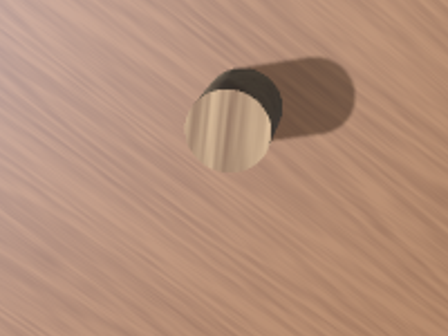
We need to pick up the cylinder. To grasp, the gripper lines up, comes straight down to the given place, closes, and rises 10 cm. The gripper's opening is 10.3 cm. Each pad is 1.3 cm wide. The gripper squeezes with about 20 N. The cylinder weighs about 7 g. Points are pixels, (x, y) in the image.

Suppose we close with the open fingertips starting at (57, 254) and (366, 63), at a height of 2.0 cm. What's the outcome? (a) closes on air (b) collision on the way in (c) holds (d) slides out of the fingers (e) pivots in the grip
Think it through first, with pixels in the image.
Way in: clear.
The fingers overlap it by 0.8 cm from their tips.
Width at the pads: 2.2 cm
Once gripped, the pads press on it head-on.
Weight: about 7 g
Center of mass: (236, 118), 0.6 cm horizontally from the middle of where it's gripped
The pads can hold that.
Answer: c
